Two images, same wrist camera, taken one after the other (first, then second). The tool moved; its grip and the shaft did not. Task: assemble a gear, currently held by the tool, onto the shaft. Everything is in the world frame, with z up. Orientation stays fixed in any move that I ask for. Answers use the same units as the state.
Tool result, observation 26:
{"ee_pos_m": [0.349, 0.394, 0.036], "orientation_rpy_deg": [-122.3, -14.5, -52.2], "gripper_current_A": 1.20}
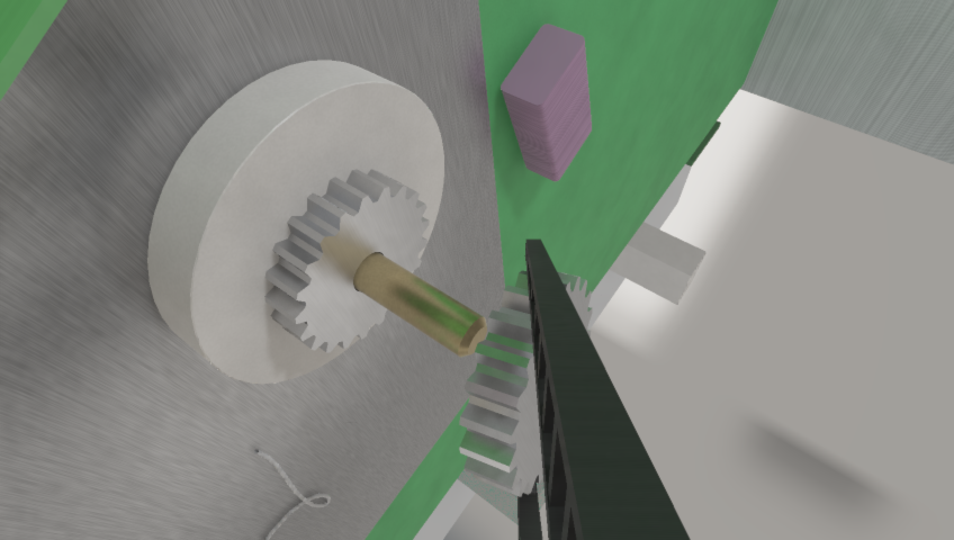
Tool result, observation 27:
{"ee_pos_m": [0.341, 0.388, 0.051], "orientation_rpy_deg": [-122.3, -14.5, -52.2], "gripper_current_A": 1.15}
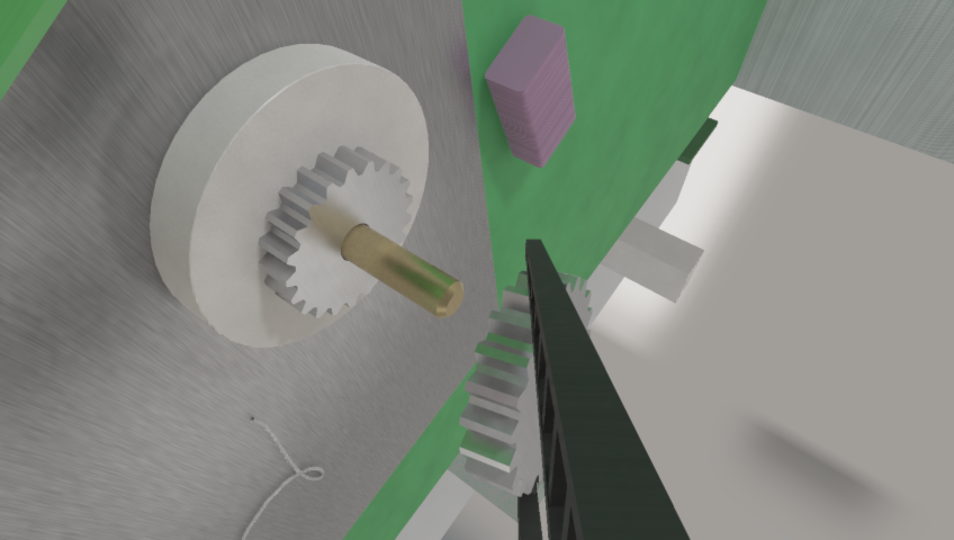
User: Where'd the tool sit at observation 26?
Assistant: [0.349, 0.394, 0.036]
